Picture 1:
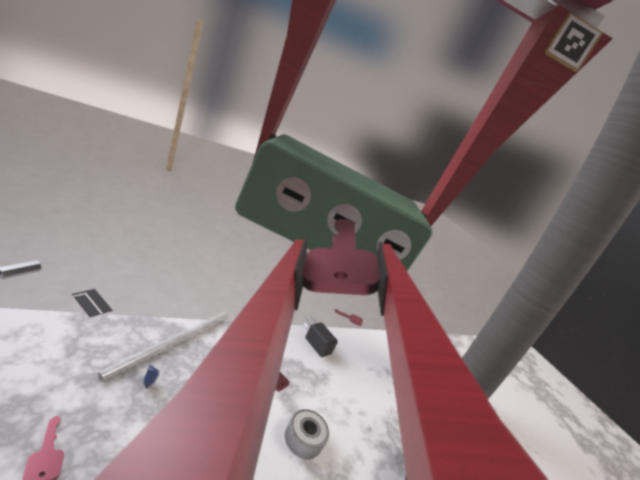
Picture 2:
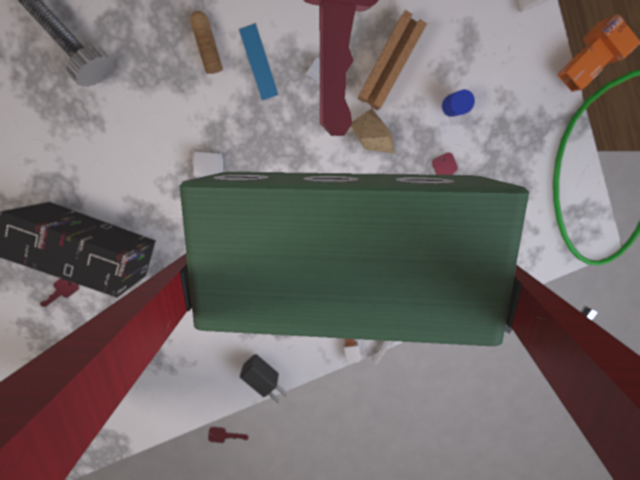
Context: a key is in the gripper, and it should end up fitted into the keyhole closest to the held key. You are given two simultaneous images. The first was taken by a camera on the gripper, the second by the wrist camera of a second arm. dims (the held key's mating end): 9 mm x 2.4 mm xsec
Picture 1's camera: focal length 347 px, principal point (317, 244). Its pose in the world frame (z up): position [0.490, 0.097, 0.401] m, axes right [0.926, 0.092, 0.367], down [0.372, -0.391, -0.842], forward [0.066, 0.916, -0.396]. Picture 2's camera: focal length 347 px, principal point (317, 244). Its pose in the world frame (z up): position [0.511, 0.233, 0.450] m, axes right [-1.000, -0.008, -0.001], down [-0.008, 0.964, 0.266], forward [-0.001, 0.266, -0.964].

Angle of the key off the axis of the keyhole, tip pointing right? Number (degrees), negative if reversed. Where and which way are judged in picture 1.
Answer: 0

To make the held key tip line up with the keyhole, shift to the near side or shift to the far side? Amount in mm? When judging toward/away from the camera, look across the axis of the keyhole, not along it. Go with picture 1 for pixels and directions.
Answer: 3 mm to the far side

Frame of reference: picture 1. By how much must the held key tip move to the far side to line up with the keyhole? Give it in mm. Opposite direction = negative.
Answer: 3

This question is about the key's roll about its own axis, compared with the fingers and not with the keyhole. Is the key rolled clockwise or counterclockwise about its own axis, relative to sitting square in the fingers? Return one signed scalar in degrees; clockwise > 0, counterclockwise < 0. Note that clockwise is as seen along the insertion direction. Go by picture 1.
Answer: 0

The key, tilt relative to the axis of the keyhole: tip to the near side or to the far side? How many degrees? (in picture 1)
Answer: 2° to the near side

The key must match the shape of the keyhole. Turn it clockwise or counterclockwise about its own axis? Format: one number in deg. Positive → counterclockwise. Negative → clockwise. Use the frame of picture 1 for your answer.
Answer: -25

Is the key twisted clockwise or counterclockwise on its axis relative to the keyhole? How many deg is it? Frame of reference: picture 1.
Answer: 25° counterclockwise
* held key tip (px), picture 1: (343, 222)
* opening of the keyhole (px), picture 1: (344, 220)
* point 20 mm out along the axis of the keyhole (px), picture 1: (343, 237)
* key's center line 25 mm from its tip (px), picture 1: (342, 248)
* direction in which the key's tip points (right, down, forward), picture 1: [0.09, -0.41, 0.91]
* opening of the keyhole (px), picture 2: (330, 178)
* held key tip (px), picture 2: (337, 136)
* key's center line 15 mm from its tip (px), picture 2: (338, 71)
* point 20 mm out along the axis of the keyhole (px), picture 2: (332, 99)
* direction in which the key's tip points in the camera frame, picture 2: [0.01, 0.97, 0.25]
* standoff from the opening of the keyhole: 11 mm
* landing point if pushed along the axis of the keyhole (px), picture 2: (336, 179)
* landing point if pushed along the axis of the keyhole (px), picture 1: (343, 214)

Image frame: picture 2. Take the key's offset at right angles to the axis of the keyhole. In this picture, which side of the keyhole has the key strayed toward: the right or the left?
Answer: It has strayed toward the right.

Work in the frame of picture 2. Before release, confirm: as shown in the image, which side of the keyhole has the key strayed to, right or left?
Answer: Right

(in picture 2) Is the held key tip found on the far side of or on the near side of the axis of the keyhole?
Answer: near side
